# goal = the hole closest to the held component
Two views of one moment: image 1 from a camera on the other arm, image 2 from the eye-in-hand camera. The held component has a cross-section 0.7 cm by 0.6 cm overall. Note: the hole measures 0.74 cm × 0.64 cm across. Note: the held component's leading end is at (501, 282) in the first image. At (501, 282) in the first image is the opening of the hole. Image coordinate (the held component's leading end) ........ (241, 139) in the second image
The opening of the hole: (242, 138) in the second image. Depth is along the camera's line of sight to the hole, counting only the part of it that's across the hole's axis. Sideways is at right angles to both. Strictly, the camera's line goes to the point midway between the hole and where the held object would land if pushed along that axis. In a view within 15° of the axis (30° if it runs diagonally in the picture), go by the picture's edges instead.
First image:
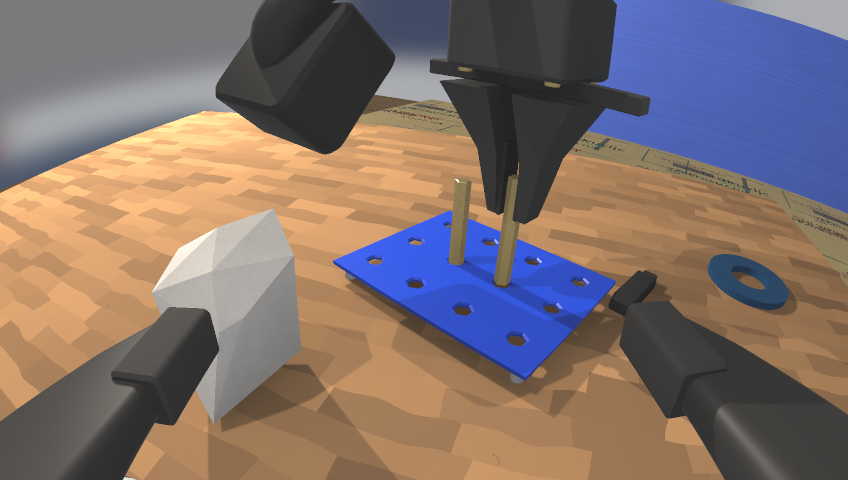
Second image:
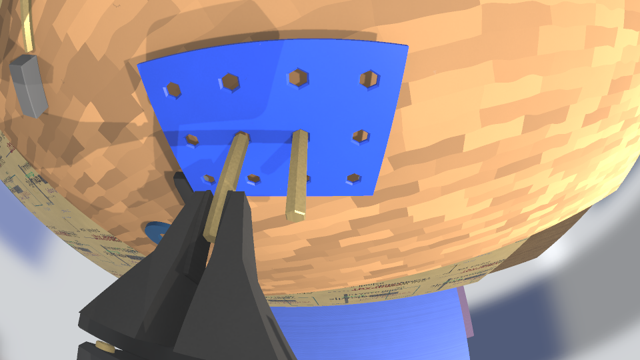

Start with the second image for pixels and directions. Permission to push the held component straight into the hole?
Yes. It's lined up and straight, so push it straight in.
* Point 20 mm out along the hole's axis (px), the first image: (508, 241)
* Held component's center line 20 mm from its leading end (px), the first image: (508, 240)
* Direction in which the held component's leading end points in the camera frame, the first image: [-0.05, 0.88, 0.47]
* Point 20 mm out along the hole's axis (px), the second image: (230, 172)
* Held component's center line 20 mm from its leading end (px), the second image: (230, 173)
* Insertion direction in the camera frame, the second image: [-0.02, -0.75, 0.66]
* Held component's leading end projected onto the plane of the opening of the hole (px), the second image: (241, 138)
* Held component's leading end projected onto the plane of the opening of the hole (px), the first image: (501, 282)
